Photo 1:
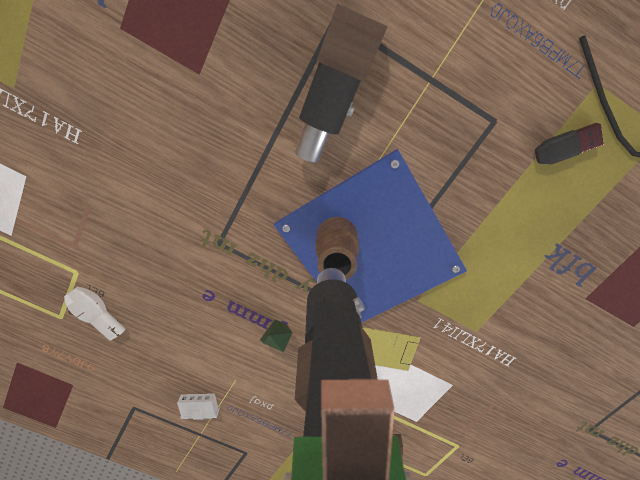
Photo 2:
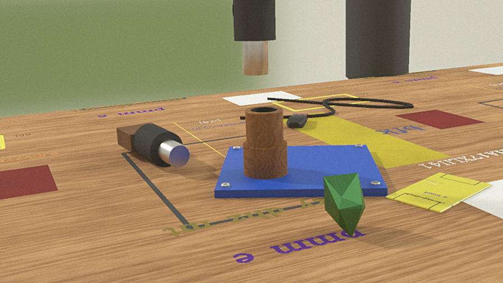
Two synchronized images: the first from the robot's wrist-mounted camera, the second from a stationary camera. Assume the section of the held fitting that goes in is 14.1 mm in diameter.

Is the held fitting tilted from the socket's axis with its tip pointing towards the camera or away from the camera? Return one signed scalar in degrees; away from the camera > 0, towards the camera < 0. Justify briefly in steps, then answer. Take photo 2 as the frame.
If it were straight, the held fitting would be seen about 82° from end-on
It's seen about 84° from end-on
Its back end leans 84 - 82 = 2° away from the camera, so its tip points towards the camera
Final answer: -2
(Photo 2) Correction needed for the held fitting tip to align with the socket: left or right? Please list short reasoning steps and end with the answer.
Tip at [255, 74], socket at [264, 109]
Gap along the axis ≈ 19.9 mm
Pushed straight in, it lands at [256, 110]
Its miss has a component of 7.2 px left
Scale that way ≈ 1.8 px/mm
Offset = 7.2 / 1.8 = 4.0 mm
Final answer: Right
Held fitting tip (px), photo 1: [331, 280]
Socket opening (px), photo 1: [337, 265]
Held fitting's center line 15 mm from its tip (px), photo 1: [332, 297]
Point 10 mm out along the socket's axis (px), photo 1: [337, 275]
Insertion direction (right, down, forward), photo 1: [0.04, -0.44, 0.90]
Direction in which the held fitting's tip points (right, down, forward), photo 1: [0.00, -0.42, 0.91]
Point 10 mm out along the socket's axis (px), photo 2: [263, 91]
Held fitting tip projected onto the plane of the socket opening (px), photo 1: [331, 260]
